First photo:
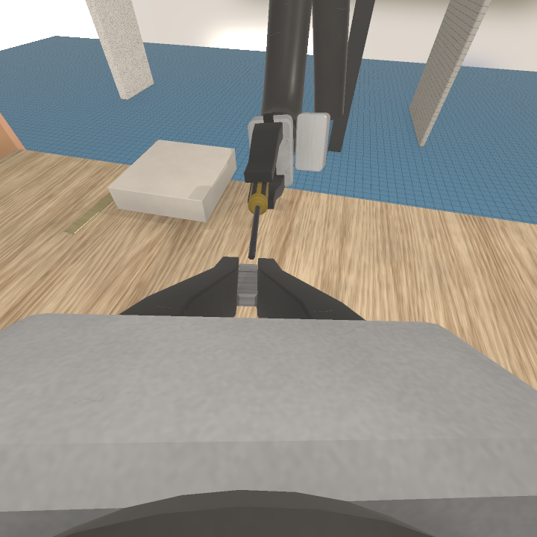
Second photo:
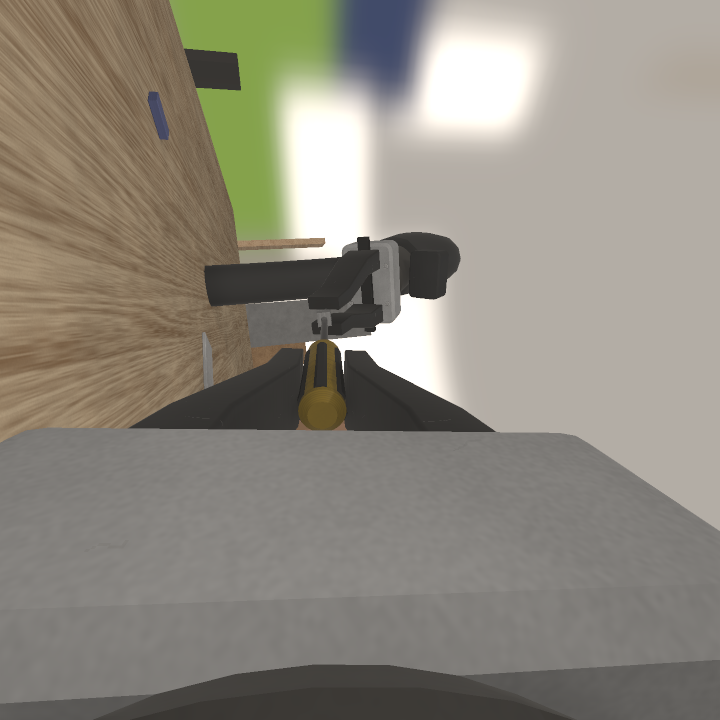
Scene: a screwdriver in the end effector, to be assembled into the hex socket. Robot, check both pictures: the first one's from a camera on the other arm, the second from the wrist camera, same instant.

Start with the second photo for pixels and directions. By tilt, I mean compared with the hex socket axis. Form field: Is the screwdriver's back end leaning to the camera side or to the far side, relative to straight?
The back end leans 3° to the camera side.
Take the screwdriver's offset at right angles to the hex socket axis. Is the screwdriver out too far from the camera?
No
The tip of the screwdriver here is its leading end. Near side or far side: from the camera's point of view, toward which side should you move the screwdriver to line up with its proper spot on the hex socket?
Far side
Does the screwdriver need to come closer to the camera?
No.
